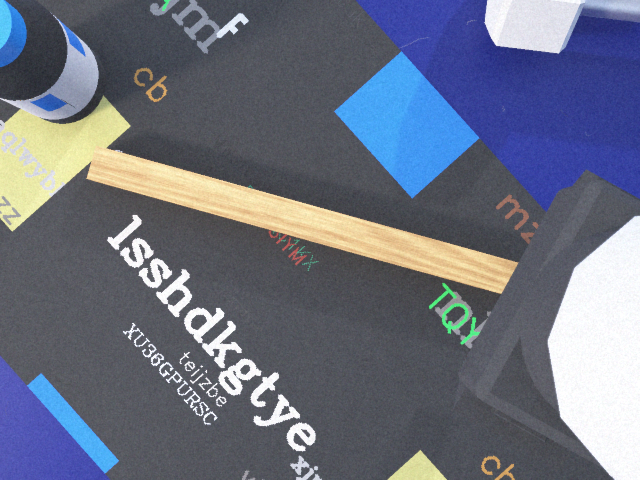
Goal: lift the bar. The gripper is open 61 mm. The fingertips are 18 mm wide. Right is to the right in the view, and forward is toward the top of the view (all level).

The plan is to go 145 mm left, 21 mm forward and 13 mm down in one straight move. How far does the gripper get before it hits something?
All the way
